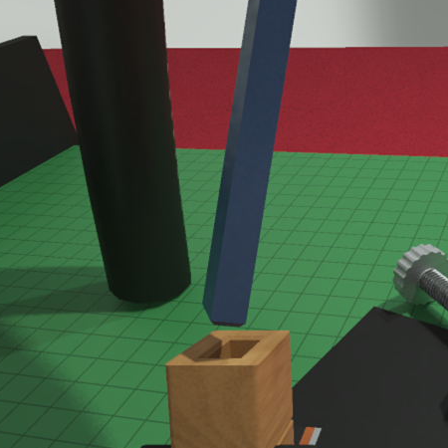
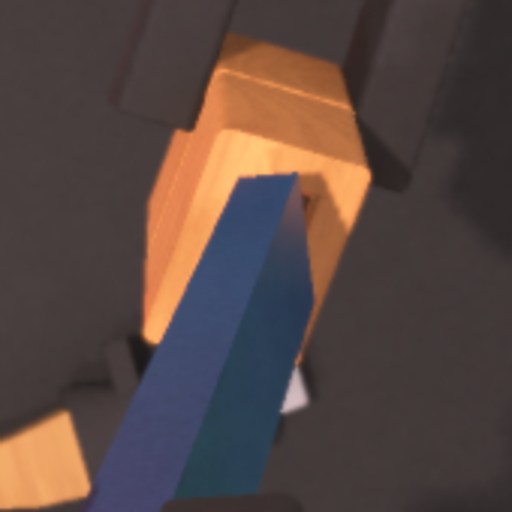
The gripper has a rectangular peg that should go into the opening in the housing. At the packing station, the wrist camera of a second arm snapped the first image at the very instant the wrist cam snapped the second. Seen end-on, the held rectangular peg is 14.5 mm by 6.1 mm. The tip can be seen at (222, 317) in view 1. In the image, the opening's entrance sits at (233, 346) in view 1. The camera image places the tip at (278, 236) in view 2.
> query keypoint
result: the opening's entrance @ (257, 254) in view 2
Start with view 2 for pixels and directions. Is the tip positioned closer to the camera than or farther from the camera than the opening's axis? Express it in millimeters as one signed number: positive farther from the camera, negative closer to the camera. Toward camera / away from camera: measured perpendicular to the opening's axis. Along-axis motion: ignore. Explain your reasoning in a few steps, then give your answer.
View 2: tip at (278, 236), opening at (257, 254)
View 1: tip at (222, 317), opening at (233, 346)
Let g be the gap along the axis, d the offset away from view 2's camera, and s the offset to the right in view 2
s ≈ 2.3 mm
In view 2 it looks -1.5 mm out along the axis: 0.4 g + 0.92 d - 0.01 s = -1.5
In view 1 it looks 5.5 mm out along the axis: 0.97 g + 0.26 d - 0.03 s = 5.5
Solving: g = 7.0 mm, d = -4.6 mm
Answer: -4.6
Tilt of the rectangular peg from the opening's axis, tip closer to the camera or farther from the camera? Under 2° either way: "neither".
neither
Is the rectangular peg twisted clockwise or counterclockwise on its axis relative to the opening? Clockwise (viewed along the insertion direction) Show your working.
Across its tip, its midline runs from (256, 238) to (299, 235)
Matched to the opening, that would run from (258, 229) to (298, 243)
So it's rolled about 26° counterclockwise
Answer: Counterclockwise
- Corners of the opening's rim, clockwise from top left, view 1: (202, 357), (229, 336), (261, 336), (238, 357)
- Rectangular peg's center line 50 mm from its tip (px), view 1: (264, 48)
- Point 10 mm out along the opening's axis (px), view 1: (231, 296)
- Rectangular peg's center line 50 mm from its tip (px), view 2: (181, 489)
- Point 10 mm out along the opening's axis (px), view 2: (261, 293)
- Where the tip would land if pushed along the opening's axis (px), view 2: (275, 211)
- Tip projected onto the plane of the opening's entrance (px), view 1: (224, 353)
